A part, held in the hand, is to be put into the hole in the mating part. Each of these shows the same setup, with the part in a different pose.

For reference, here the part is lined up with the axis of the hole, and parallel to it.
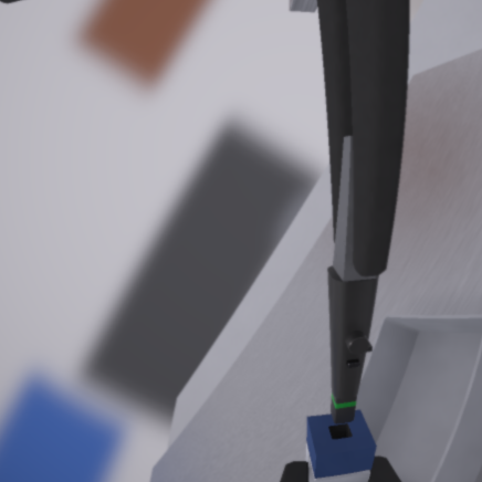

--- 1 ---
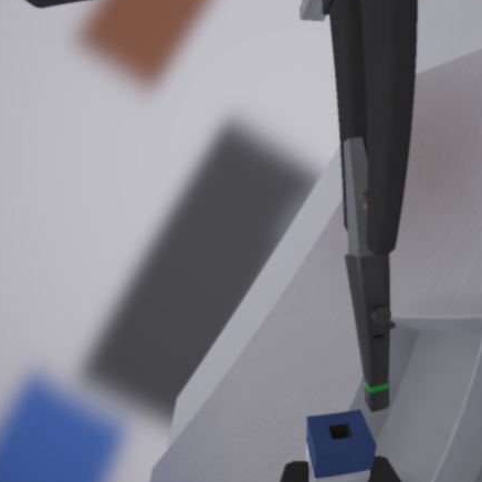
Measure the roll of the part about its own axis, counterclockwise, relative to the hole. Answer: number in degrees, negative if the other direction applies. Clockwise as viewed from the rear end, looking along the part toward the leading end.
+0.2
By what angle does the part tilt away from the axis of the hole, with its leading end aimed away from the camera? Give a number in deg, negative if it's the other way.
-9.8
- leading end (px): (377, 406)
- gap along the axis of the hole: 6 mm

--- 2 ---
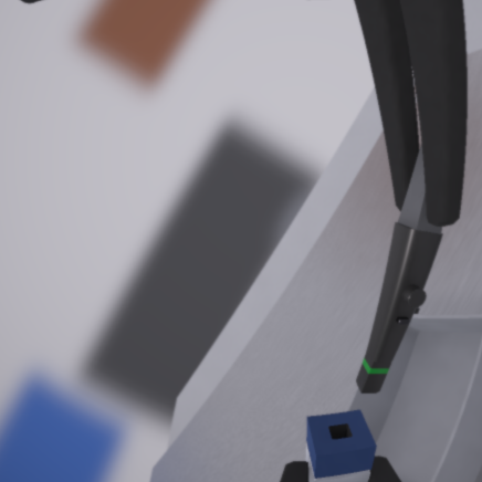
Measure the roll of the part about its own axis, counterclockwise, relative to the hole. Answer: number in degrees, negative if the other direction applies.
0.0
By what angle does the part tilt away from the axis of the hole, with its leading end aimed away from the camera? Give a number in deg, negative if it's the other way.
-5.6
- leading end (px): (366, 388)
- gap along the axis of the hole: 12 mm

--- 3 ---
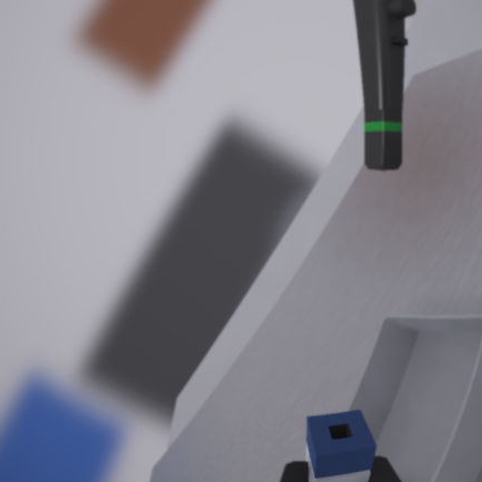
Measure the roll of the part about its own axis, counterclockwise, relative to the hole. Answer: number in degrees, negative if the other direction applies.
+23.1
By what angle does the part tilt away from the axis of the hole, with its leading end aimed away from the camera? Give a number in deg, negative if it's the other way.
+2.0
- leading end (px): (383, 169)
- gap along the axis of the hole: 57 mm
